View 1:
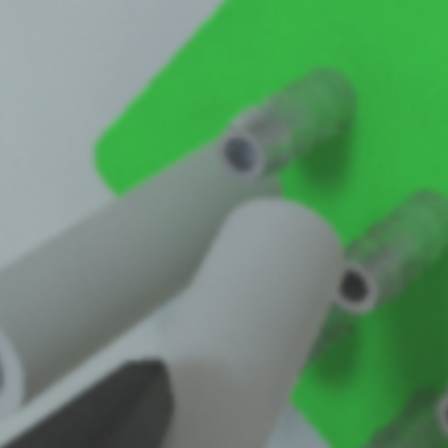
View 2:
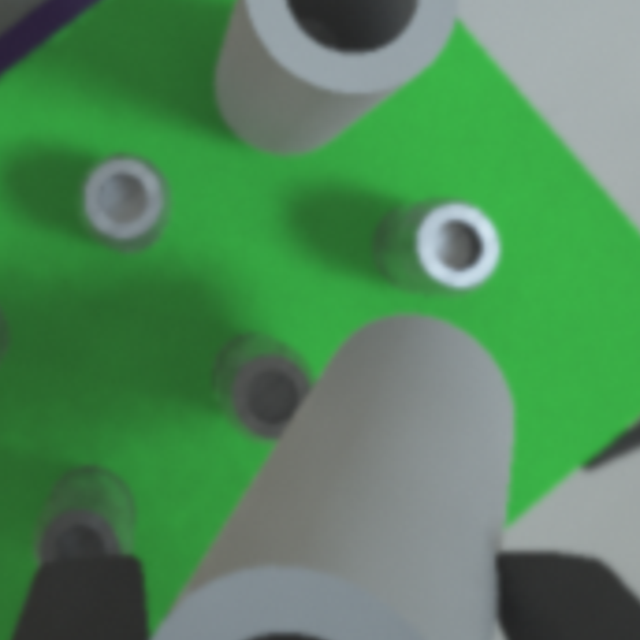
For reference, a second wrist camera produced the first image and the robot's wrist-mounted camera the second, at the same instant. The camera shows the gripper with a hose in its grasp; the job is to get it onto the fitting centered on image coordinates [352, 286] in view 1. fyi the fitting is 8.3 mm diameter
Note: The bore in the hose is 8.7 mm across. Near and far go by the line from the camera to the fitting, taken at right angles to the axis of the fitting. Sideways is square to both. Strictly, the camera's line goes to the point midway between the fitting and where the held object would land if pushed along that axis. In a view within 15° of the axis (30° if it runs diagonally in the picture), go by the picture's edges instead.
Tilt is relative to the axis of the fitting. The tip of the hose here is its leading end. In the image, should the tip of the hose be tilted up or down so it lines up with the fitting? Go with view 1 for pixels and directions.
down
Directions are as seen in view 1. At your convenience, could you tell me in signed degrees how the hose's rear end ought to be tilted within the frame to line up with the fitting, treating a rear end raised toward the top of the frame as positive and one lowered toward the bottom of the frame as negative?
+17°
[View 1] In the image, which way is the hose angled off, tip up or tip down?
Tip up
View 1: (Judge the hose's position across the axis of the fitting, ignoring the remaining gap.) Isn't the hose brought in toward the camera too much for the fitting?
Yes
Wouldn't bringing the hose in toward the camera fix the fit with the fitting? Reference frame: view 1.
No
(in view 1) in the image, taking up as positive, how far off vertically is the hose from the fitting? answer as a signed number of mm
+8 mm
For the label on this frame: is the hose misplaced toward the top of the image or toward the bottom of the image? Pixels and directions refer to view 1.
Top
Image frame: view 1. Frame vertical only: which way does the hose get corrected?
Toward the bottom
